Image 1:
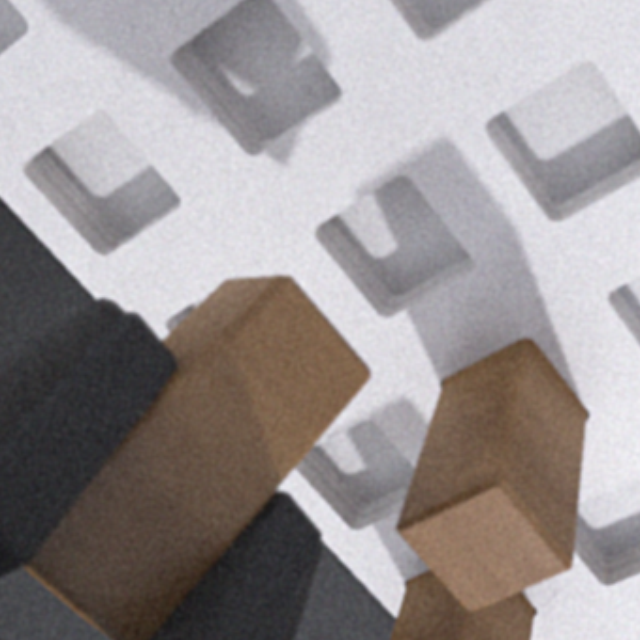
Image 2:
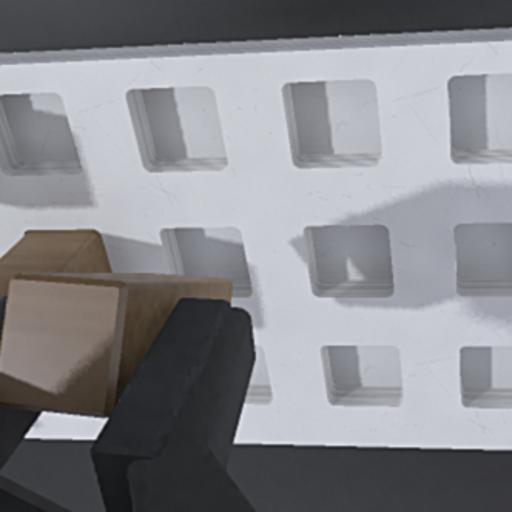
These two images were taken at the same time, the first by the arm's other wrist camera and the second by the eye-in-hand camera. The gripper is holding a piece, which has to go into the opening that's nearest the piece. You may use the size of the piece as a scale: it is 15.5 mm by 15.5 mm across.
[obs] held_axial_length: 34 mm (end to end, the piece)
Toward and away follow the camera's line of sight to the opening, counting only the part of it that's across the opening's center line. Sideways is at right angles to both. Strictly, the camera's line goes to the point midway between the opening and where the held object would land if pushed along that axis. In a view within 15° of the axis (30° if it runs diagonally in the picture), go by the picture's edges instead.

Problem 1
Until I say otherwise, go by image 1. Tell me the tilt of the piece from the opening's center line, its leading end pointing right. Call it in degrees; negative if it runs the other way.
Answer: 13

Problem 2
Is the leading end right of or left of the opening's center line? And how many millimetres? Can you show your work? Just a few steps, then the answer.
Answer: Leading end at (300, 323), opening at (394, 249)
Gap along the axis ≈ 22.0 mm
Pushed straight in, it lands at (355, 233)
Its miss has a component of 41.4 px left
Scale that way ≈ 7.63 px/mm
Offset = 41.4 / 7.63 = 5.4 mm
Final answer: 5.4 mm left

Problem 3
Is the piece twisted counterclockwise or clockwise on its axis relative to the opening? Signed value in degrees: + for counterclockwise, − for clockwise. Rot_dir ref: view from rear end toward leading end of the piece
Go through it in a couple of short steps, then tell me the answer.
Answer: Across its leading end, its midline runs from (260, 277) to (339, 367)
Matched to the opening, that would run from (258, 277) to (341, 367)
So it's rolled about 4° clockwise
Final answer: -4

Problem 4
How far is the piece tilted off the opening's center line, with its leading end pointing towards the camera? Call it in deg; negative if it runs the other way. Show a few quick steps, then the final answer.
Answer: If it were straight, the piece would be seen about 38° from end-on
It's seen about 71° from end-on
Its rear end leans 71 - 38 = 33° farther from the camera, so its leading end points closer to the camera
Final answer: 33
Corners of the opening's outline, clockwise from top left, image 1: (309, 230), (405, 171), (479, 268), (383, 321)
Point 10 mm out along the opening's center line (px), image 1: (374, 287)
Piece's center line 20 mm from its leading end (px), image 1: (166, 465)
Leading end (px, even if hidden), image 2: (185, 323)
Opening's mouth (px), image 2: (206, 263)
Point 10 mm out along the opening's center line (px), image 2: (188, 294)
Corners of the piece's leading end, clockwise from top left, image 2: (151, 277), (230, 283), (221, 371), (140, 363)
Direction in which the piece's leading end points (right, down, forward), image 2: [0.16, 0.17, 0.97]
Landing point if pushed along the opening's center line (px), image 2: (226, 249)

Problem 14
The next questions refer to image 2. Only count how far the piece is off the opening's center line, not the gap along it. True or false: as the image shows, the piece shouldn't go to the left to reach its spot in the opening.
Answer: False

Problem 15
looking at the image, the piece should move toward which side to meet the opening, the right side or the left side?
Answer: the left side
